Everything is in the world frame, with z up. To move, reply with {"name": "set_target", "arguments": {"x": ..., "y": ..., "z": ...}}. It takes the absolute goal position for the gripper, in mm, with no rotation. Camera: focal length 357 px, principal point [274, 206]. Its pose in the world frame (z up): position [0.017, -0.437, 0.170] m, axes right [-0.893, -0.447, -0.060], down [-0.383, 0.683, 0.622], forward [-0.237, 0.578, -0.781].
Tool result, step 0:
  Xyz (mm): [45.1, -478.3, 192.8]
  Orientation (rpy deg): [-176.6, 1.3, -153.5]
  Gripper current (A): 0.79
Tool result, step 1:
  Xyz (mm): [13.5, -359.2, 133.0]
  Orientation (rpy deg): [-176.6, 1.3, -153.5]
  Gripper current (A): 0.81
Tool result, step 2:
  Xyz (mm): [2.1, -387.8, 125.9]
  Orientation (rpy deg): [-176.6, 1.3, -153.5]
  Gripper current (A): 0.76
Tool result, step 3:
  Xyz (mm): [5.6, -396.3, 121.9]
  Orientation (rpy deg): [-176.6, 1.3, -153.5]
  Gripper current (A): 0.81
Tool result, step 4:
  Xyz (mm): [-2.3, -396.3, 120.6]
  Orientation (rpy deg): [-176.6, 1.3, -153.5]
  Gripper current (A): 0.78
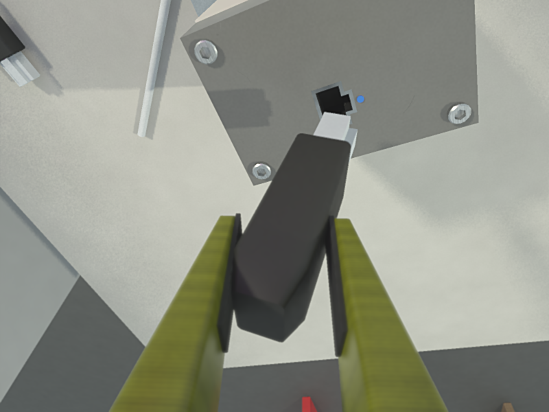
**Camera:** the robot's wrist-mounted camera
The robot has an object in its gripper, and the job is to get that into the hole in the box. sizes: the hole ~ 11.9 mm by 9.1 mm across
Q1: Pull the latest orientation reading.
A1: [-176.6, 1.3, -153.5]
